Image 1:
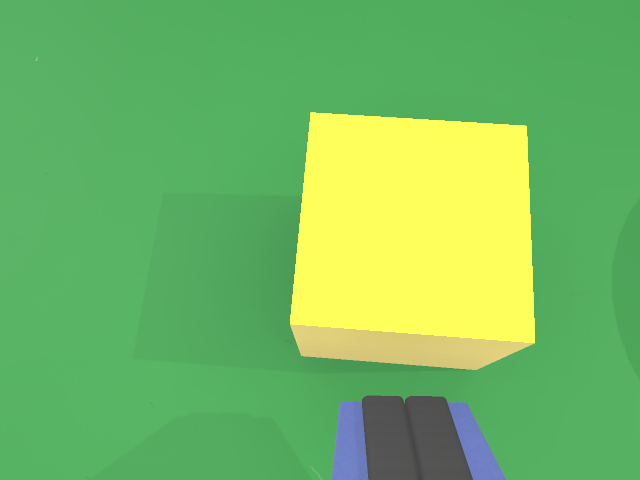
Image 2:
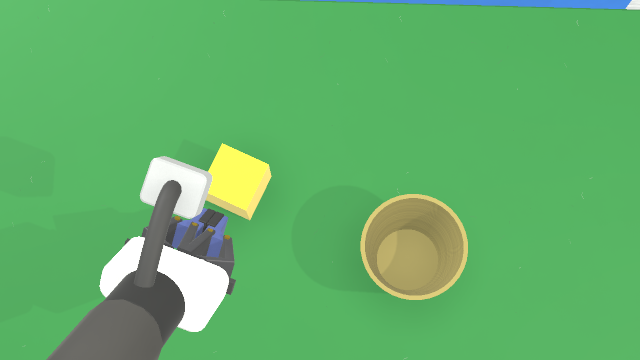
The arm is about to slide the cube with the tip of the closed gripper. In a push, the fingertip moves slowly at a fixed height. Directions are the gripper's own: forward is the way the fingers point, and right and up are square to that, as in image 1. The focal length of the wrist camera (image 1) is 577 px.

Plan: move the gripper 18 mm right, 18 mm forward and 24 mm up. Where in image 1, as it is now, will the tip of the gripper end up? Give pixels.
[484, 295]

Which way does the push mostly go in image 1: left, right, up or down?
up

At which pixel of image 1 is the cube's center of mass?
[401, 253]

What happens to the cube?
It slides, and turns counterclockwise by about 25° (seen from above).

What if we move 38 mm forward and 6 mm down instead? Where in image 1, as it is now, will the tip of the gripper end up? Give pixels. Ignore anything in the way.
[383, 376]
